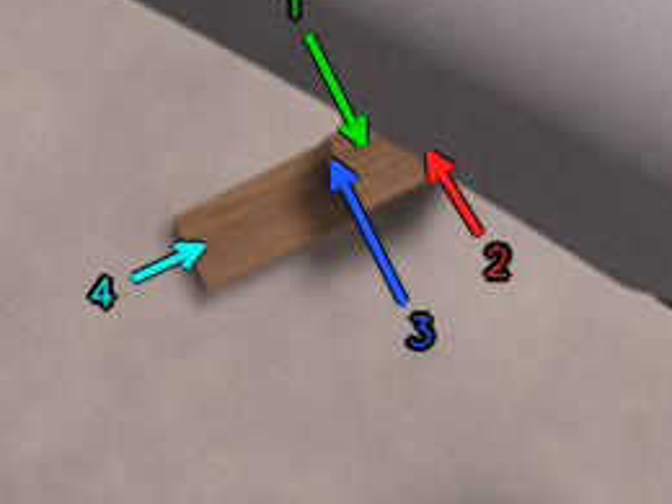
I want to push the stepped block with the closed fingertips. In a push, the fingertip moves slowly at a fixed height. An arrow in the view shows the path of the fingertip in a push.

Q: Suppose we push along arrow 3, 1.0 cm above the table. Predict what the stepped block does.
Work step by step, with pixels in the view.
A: The push goes from (402, 300) to (334, 164).
In the view, it goes mostly up.
The center of mass is at (360, 168).
The push's line passes left of the center of mass.
Pushing up, left of the center of mass, turns it clockwise.
Answer: It slides, and turns clockwise by about 50° (seen from above).
